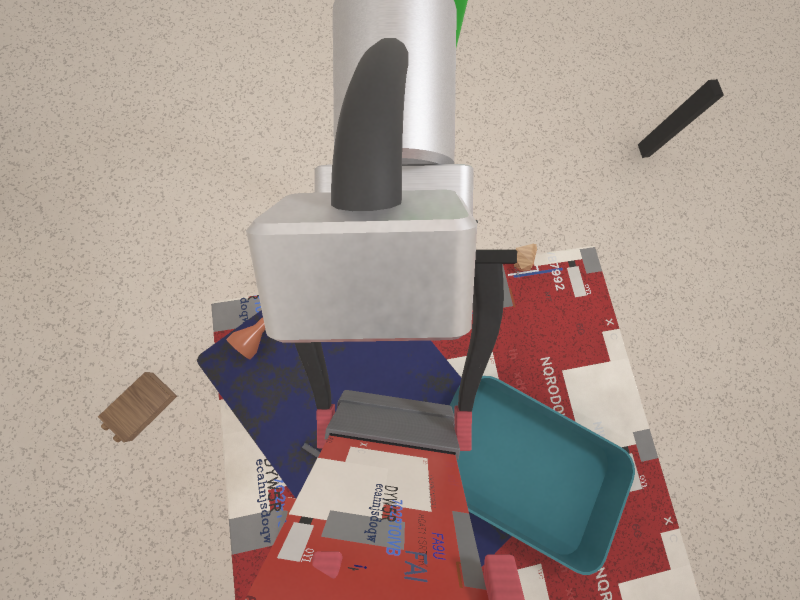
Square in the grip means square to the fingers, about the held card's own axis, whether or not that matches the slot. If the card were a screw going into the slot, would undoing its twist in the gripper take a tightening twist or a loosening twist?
It would take a loosening twist of 8 degrees.
